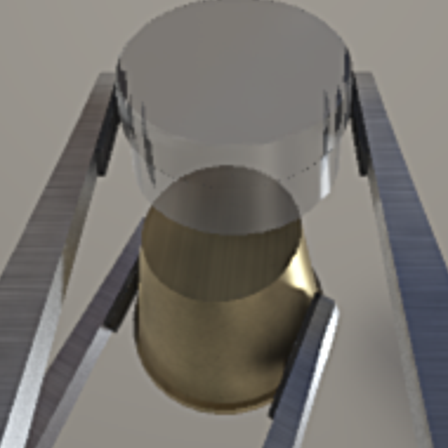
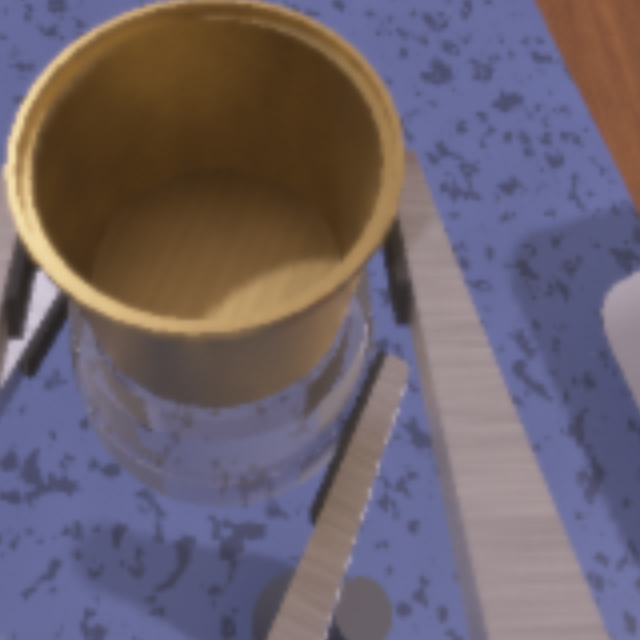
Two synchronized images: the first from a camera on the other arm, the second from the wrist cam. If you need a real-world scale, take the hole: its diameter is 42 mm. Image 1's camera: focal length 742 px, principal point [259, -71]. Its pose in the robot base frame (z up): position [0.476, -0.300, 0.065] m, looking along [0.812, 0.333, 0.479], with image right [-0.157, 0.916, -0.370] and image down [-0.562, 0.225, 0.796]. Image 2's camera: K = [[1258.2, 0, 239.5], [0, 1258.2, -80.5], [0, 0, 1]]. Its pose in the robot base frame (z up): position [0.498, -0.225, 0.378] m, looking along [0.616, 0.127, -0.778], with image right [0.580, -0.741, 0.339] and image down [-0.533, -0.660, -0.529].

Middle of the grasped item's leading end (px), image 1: [221, 227]
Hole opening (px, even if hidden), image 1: [236, 149]
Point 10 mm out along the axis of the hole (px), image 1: [237, 180]
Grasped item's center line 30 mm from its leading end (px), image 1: [229, 305]
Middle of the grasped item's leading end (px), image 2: [217, 278]
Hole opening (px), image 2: [218, 287]
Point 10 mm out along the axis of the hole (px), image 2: [216, 258]
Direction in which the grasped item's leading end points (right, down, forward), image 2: [0.03, 0.70, 0.71]
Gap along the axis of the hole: 18.5 mm
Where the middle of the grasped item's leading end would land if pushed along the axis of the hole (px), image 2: [221, 332]
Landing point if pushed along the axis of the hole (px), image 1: [219, 170]
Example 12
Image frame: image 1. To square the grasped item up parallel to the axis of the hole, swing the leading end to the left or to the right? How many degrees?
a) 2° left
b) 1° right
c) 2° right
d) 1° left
c
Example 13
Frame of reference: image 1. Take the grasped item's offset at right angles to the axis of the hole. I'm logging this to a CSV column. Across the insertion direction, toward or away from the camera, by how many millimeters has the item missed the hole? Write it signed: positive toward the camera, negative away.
6.1
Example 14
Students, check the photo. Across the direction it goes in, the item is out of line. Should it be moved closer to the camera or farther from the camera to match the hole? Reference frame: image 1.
Farther
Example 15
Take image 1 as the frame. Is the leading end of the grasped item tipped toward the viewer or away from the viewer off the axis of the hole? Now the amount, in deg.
Toward, 2°
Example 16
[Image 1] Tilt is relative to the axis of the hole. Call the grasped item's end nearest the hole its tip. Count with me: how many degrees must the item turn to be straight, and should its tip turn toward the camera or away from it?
2 degrees, away from the camera.
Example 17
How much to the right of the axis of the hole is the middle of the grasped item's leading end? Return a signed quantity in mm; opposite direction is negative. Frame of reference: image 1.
-4.2
